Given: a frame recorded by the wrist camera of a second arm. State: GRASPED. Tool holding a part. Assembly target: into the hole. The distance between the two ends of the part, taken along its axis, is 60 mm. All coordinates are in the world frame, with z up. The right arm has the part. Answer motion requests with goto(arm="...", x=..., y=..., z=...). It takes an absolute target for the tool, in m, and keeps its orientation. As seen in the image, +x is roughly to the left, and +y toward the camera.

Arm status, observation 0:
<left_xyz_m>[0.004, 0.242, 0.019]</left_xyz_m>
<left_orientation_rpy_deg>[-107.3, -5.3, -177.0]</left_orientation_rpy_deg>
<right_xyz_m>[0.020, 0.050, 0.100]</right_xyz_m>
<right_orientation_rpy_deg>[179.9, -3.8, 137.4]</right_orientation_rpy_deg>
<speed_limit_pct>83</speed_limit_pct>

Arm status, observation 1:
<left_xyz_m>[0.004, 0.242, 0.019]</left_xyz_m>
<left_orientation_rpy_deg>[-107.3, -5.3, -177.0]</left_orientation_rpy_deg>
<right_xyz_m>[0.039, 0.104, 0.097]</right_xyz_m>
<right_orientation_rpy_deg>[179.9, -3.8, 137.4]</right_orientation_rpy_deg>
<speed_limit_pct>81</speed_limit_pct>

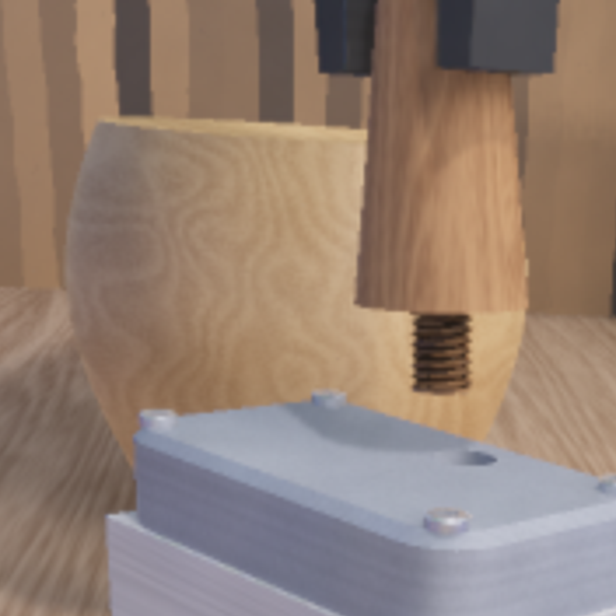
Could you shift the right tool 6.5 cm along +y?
goto(arm="right", x=0.039, y=0.169, z=0.097)
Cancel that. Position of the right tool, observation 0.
[0.020, 0.050, 0.100]
